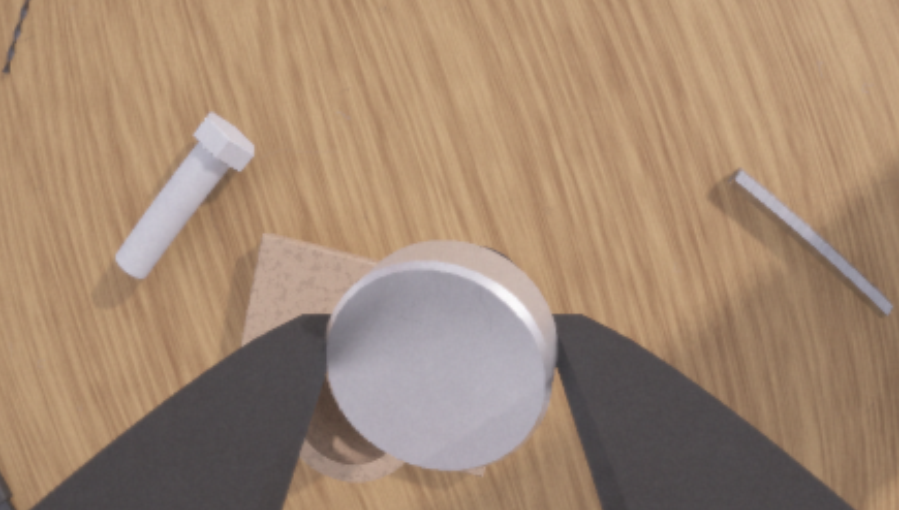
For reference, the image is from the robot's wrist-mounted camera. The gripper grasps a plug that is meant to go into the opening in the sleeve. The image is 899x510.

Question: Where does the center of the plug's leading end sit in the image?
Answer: [476, 295]

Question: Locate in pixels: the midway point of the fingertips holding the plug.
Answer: [442, 325]

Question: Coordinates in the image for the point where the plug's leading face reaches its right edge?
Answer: [528, 298]

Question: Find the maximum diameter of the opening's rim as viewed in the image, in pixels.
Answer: 111

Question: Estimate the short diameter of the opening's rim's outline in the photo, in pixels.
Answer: 101

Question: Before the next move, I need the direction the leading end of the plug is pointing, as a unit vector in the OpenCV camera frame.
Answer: [0.24, -0.33, 0.91]

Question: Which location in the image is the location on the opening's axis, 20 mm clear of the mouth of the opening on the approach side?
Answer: [324, 439]

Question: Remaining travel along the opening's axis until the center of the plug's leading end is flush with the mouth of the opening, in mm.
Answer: 12.5 mm

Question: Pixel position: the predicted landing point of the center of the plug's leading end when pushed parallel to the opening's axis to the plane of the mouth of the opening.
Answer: [479, 289]

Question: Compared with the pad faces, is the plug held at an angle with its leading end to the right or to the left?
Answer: right

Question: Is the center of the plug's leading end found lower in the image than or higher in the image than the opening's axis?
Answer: higher

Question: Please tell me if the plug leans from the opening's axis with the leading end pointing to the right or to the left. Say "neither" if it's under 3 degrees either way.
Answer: right

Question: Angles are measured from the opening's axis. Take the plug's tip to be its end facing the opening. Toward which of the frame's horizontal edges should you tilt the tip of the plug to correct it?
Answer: Toward the bottom edge

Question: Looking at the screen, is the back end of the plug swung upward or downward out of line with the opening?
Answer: downward

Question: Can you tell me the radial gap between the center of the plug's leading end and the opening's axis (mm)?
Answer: 44.9
